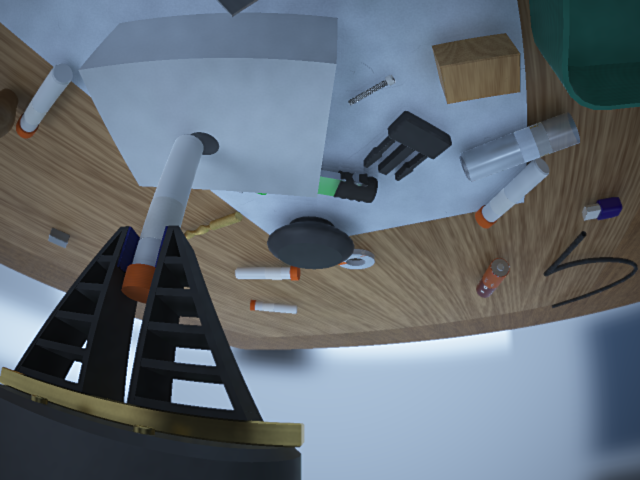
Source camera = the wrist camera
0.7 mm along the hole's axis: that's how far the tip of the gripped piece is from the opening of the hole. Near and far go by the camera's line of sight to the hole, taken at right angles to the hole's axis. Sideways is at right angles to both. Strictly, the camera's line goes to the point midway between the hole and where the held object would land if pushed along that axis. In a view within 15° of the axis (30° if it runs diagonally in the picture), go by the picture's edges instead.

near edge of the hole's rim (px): (207, 133)
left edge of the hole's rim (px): (187, 138)
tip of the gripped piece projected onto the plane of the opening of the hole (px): (190, 143)
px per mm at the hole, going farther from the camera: 1.5

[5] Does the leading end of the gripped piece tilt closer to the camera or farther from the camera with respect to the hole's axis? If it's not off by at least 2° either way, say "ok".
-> farther

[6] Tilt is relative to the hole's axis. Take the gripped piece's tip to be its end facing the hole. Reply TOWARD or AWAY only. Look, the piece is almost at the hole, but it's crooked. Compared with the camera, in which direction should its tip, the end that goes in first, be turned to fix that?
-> TOWARD
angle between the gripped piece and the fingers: 0°
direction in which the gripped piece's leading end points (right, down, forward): [0.00, -0.85, 0.52]
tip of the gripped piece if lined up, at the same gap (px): (202, 145)
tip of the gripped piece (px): (189, 144)

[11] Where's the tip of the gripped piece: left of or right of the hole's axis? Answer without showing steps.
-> left

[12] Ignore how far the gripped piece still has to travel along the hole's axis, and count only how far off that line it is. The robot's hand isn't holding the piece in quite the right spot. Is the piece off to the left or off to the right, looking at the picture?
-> It's off to the left.
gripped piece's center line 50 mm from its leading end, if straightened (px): (155, 252)
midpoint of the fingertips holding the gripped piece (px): (157, 238)
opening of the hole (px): (202, 144)
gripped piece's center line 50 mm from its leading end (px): (156, 247)
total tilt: 6°
